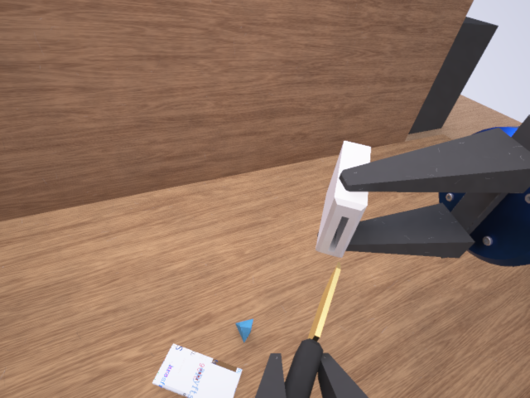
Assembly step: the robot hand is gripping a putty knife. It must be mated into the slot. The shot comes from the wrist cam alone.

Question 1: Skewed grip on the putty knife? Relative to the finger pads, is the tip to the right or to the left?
Right

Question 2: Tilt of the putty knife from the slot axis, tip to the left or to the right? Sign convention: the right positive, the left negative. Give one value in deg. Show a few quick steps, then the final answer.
Tip at [335, 269]
50 mm back along its center line: [300, 376]
If it were straight, that would be at [320, 384]
The difference has a component of 20.5 px to the left
At about 2.86 px/mm, that's 20.5 / 2.86 = 7.2 mm
Its back end leans asin(7.2 / 50) = 8° that way, so its tip points to the right
Final answer: 8

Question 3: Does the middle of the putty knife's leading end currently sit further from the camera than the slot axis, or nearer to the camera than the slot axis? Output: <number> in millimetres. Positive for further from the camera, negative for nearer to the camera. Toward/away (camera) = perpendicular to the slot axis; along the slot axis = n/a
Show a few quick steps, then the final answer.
Tip at [335, 269], slot at [337, 235]
Gap along the axis ≈ 9.9 mm
Pushed straight in, it lands at [337, 252]
Its miss has a component of 16.9 px further from the camera
Scale that way ≈ 1.33 px/mm
Offset = 16.9 / 1.33 = 12.7 mm
Final answer: 12.7

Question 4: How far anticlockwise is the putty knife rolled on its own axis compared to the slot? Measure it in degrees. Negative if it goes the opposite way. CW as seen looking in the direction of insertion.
-1

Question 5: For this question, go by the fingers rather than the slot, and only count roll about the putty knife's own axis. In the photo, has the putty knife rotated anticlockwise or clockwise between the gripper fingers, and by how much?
It has rotated 8° clockwise between the fingers.

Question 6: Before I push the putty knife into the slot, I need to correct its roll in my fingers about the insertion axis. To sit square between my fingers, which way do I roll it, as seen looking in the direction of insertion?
Counterclockwise

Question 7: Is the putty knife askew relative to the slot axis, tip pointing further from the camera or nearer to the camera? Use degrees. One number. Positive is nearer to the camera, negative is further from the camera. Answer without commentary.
-1

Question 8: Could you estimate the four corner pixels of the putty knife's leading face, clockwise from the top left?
[338, 261], [340, 262], [332, 276], [331, 275]

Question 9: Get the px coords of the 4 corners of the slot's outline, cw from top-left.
[342, 216], [349, 218], [333, 252], [327, 250]

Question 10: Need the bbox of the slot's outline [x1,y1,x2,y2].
[327, 216, 349, 252]

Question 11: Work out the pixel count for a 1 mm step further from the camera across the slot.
1.4

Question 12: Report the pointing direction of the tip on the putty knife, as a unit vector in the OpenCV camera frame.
[0.40, -0.63, 0.66]
